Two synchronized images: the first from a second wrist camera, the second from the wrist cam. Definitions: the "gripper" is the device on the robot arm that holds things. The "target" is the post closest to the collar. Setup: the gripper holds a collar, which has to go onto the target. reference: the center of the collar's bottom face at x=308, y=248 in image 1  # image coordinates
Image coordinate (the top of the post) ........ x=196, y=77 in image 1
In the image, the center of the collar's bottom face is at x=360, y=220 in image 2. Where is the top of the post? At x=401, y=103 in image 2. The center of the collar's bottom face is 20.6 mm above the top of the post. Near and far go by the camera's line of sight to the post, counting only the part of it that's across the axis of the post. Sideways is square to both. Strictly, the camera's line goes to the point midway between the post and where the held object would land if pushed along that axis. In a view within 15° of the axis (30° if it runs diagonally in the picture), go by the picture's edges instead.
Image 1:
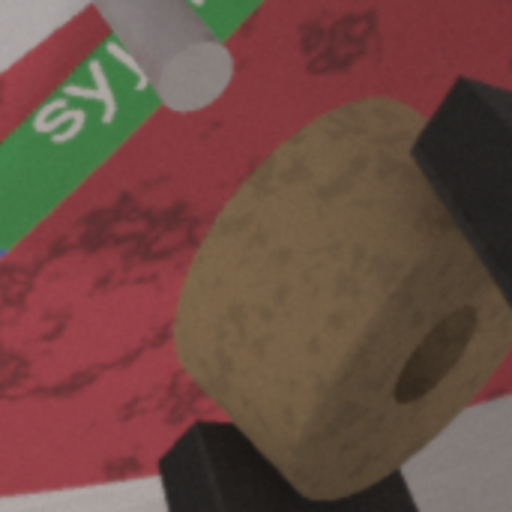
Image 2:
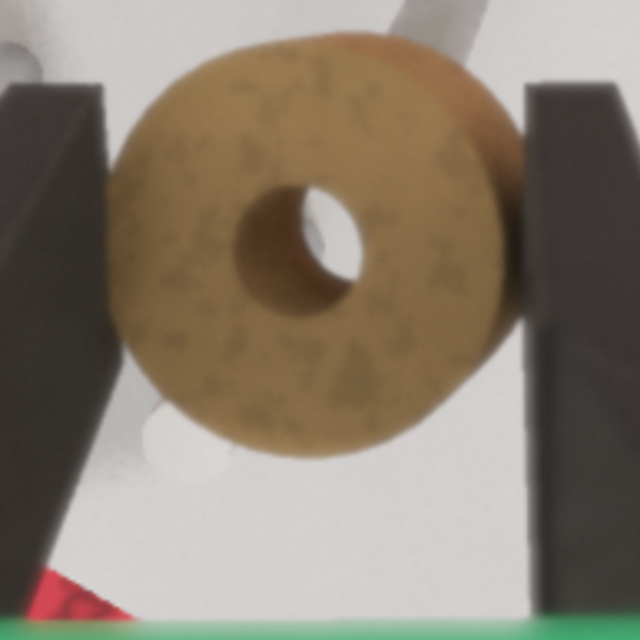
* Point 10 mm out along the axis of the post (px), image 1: x=253, y=153
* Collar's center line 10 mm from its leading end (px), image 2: x=306, y=246
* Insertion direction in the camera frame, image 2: [0.06, -0.26, 0.96]
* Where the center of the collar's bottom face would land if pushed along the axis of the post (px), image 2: x=402, y=123
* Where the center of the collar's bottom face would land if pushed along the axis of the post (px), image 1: x=181, y=75
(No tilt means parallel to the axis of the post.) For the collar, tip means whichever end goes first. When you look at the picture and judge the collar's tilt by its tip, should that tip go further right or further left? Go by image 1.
The tip should go further right.
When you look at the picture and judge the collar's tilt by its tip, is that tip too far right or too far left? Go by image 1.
The tip is too far left.
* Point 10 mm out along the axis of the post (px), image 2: x=382, y=144
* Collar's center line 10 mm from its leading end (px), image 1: x=416, y=338
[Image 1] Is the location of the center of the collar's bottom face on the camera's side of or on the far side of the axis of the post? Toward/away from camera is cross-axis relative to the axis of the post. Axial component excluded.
Camera's side
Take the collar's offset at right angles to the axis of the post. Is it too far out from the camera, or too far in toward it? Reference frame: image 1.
Too far in toward the camera, 1.2 mm.
